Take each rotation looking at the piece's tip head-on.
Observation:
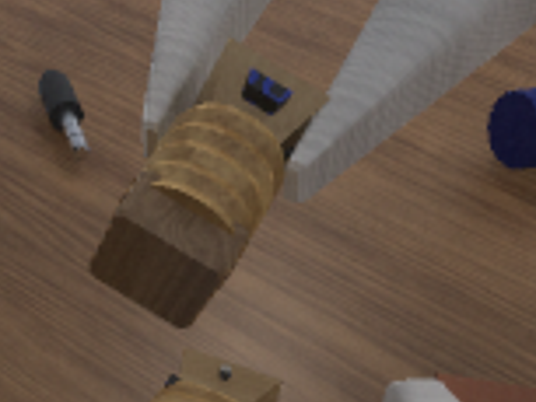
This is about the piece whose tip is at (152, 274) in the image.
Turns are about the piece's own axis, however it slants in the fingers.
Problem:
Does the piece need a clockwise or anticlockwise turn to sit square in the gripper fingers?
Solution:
anticlockwise

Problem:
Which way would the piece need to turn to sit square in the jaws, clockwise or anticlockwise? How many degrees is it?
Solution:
22 degrees anticlockwise
